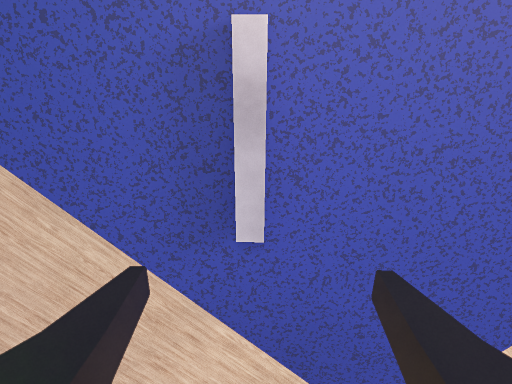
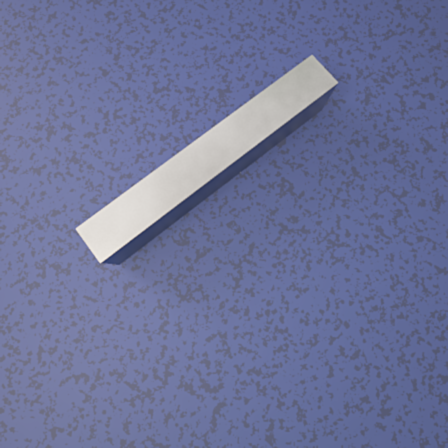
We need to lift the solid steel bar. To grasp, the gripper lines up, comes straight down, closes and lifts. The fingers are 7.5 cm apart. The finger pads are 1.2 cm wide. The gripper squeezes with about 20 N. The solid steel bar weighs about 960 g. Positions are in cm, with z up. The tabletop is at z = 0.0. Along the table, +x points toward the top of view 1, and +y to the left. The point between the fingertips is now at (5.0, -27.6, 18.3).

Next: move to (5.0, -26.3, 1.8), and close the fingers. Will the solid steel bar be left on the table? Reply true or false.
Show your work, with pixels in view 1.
Open fingertips: (199, 147) and (294, 148)
Their height above the table: 1.8 cm
Way in: clear.
The fingers overlap it by 1.2 cm from their tips.
Width at the pads: 2.3 cm
Once gripped, the pads press on it head-on.
Weight: about 960 g
Center of mass: (250, 138), 0.7 cm horizontally from the middle of where it's gripped
The pads can hold that.
Answer: false

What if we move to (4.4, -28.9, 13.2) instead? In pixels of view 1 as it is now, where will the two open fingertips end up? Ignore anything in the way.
(211, 224) and (368, 226)

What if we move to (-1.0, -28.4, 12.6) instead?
(209, 303) and (343, 305)

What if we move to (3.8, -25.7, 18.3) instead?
(100, 305) and (315, 310)

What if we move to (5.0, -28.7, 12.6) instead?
(209, 207) and (362, 209)

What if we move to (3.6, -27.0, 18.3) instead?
(137, 311) and (352, 315)

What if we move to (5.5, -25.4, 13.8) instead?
(130, 208) and (296, 210)
